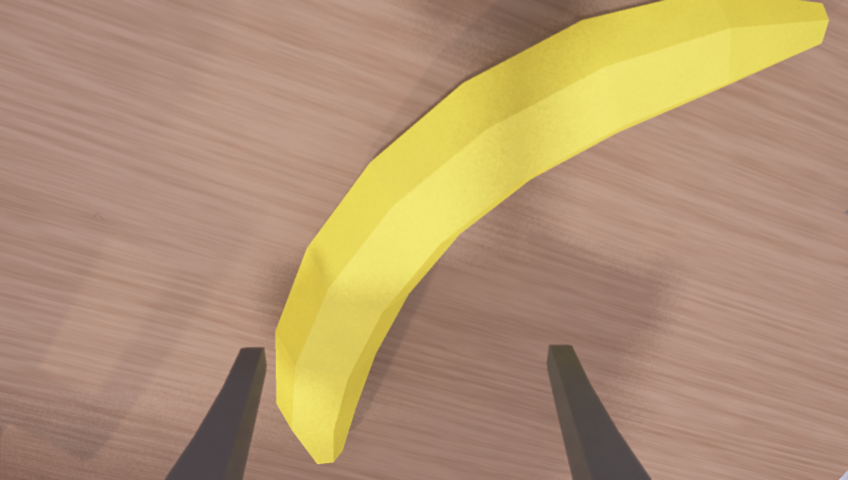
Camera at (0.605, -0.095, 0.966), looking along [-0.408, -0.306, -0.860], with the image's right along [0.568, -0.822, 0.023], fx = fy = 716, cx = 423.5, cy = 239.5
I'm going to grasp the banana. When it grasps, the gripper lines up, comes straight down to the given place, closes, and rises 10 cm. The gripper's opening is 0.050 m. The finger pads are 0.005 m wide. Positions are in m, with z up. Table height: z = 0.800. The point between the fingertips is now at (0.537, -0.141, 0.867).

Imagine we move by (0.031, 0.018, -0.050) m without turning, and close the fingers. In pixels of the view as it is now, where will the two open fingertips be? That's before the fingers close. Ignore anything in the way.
(300, 70) and (535, 70)

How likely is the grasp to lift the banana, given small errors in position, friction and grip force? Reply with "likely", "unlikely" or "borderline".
unlikely
